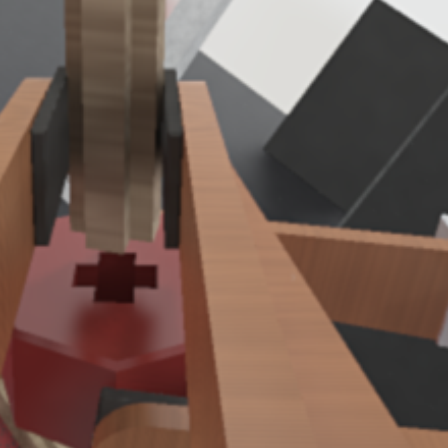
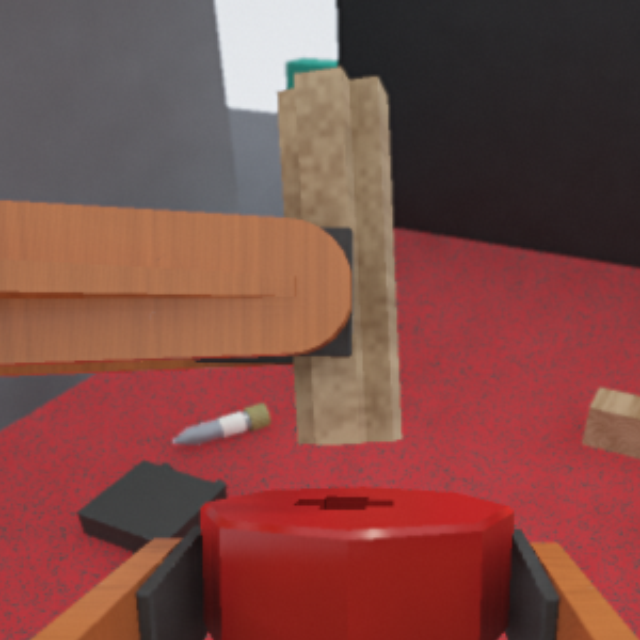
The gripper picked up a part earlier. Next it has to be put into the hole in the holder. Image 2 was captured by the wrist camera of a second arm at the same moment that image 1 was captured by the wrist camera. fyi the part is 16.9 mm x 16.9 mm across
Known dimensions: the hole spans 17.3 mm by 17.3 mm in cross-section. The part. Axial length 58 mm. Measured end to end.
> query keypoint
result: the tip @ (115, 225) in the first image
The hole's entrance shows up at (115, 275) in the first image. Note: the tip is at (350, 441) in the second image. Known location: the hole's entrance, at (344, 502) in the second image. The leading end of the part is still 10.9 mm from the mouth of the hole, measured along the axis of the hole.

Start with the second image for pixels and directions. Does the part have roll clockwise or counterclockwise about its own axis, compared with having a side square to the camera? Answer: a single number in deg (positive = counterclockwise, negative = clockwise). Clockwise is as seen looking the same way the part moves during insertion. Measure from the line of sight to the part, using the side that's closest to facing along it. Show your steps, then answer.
Across its tip, its midline runs from (305, 443) to (397, 439)
Square to the camera, that would run from (302, 443) to (398, 439)
So it's rolled about 15° clockwise
Answer: -15
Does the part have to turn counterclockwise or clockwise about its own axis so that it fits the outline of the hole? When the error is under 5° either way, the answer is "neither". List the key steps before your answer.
Across its tip, its midline runs from (305, 443) to (397, 439)
Matched to the hole, that would run from (303, 443) to (398, 439)
So it's rolled about 12° clockwise
Answer: Counterclockwise
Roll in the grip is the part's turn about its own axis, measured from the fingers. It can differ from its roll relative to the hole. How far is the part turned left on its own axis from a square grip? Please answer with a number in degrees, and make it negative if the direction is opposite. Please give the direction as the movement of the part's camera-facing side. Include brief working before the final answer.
Across its tip, its midline runs from (305, 443) to (397, 439)
Square in the fingers, that would run from (303, 443) to (398, 439)
So it's rolled about 12° left
Answer: 12
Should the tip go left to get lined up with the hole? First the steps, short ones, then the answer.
Tip at (350, 441), hole at (344, 502)
Gap along the axis ≈ 10.9 mm
Pushed straight in, it lands at (350, 502)
Its miss has a component of 5.9 px right
Scale that way ≈ 5.62 px/mm
Offset = 5.9 / 5.62 = 1.0 mm
Answer: Yes
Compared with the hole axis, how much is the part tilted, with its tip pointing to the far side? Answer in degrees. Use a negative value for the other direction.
0
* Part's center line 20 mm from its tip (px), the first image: (115, 137)
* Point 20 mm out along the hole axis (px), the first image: (116, 188)
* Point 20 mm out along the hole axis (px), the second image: (344, 389)
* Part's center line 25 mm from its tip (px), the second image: (343, 295)
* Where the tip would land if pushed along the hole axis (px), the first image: (115, 272)
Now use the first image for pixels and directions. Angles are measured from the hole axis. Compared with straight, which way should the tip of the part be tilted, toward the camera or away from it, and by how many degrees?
Toward the camera, 3°
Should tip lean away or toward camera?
toward
